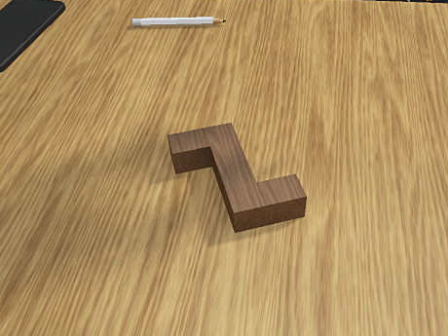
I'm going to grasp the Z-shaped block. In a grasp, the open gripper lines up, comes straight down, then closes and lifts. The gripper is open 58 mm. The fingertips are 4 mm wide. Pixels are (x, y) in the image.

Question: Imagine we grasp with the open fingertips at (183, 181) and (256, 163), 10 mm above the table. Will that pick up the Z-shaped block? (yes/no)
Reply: yes
